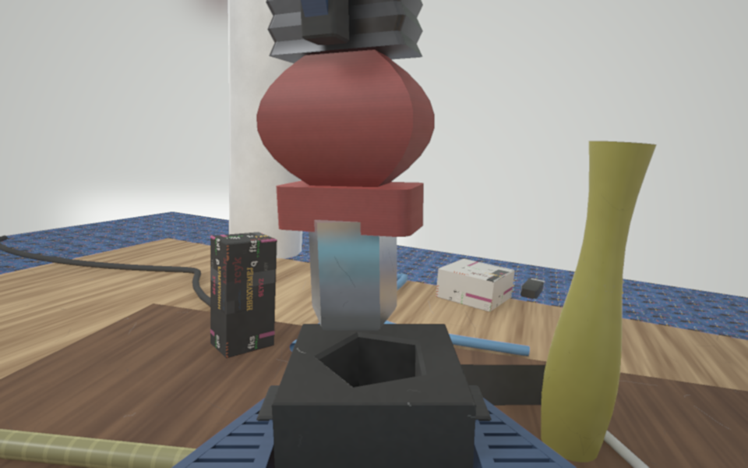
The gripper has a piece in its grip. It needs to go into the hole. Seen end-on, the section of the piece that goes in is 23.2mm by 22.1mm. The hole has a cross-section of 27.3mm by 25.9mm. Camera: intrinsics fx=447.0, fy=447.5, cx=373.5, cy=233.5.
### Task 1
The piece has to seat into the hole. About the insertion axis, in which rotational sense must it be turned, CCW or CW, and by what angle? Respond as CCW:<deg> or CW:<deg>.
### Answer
CCW:19
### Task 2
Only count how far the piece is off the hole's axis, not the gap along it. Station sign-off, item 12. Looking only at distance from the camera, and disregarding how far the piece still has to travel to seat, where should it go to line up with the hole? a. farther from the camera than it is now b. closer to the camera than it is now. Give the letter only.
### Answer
b
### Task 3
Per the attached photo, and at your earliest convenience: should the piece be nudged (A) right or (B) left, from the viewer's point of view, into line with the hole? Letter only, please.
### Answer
A
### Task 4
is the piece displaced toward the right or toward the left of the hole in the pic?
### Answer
toward the left
